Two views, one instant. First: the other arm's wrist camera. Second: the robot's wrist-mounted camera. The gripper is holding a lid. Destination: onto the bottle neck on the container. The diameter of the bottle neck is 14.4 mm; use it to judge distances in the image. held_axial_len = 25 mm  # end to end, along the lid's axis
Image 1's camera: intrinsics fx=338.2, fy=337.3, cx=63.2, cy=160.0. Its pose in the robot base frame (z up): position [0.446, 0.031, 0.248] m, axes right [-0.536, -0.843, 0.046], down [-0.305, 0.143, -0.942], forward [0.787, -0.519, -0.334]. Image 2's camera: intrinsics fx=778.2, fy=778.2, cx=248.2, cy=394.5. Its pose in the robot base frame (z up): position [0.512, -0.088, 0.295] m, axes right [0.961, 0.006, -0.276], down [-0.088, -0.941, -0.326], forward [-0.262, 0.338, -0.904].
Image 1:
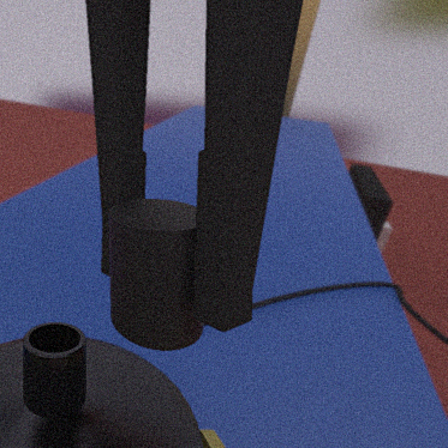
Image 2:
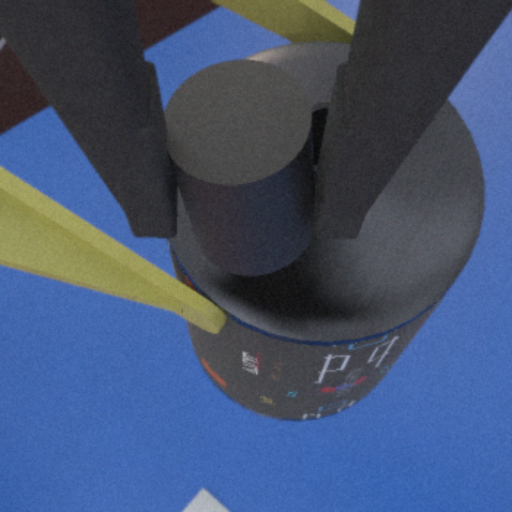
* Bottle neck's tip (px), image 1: (54, 337)
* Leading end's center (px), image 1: (155, 319)
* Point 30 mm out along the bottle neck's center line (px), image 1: (54, 206)
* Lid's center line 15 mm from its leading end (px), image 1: (156, 256)
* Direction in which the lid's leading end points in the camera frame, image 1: [0.04, 0.98, 0.18]
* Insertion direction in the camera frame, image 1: [0.00, 1.00, 0.03]
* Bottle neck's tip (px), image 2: (331, 138)
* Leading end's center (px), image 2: (254, 221)
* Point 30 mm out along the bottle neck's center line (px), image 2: (356, 17)
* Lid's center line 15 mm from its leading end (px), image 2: (243, 165)
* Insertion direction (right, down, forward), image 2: [-0.01, 0.21, 0.98]
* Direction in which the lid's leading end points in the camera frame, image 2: [0.10, 0.33, 0.94]
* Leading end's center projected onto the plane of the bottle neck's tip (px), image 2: (253, 235)
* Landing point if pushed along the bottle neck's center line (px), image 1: (155, 342)
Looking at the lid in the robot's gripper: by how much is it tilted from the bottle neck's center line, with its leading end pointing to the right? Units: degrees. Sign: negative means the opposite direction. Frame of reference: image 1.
1
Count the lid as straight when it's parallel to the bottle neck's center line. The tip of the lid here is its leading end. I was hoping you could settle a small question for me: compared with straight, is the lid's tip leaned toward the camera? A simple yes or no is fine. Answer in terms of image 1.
No
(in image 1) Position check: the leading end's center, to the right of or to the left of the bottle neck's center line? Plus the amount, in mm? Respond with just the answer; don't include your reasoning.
22 mm right
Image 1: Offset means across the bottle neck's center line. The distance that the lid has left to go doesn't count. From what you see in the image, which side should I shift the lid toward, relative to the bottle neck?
The left
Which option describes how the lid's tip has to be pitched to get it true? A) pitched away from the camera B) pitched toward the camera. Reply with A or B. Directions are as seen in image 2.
A
